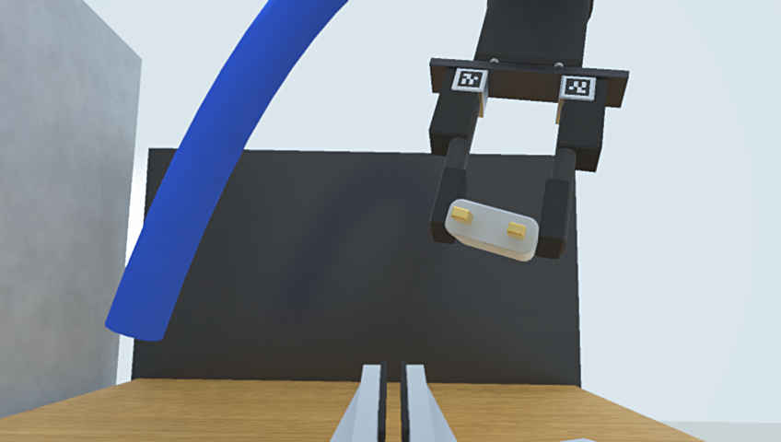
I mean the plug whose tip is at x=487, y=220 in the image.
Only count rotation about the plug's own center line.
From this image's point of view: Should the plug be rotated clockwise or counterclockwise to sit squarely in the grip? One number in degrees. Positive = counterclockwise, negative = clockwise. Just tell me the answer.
+8
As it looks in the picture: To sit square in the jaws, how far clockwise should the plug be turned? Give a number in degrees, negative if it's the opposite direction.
-8
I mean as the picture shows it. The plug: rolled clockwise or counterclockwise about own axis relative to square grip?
clockwise
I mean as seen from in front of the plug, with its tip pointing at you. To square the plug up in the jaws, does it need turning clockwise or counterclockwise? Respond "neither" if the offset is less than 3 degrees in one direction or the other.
counterclockwise
